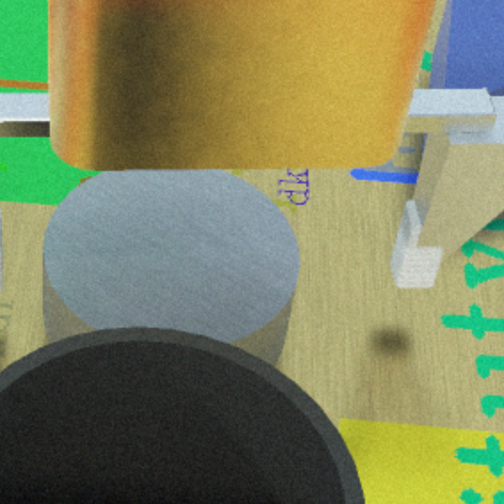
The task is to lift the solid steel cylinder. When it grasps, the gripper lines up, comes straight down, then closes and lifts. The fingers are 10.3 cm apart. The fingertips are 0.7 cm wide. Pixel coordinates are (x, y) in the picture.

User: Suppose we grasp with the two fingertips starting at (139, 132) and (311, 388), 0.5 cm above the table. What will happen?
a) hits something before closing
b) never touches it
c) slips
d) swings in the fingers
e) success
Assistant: c
